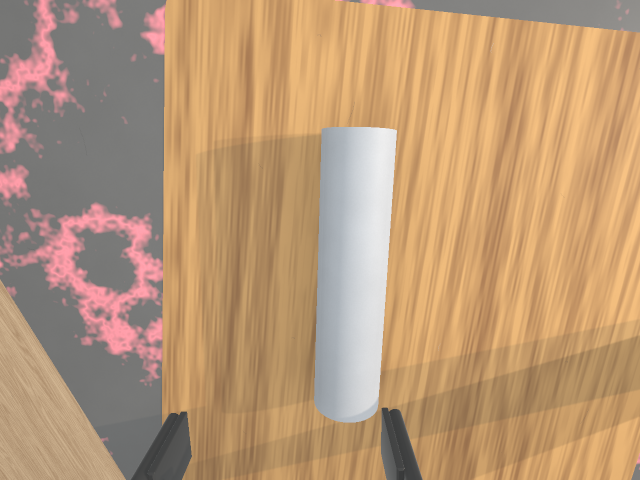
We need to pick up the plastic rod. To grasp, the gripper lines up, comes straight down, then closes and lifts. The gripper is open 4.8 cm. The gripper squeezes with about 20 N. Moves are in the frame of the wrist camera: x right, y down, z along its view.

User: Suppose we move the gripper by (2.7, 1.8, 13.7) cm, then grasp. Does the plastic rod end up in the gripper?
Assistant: Yes.

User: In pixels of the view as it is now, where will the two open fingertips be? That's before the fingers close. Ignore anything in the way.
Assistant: (311, 347) and (388, 345)

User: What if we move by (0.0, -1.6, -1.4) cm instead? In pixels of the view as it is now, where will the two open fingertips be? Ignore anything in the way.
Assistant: (166, 391) and (392, 387)

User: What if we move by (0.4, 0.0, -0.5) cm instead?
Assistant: (201, 444) and (402, 440)

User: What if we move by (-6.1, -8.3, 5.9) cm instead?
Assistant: (89, 156) and (206, 154)

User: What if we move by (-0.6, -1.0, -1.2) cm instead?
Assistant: (143, 418) and (362, 413)
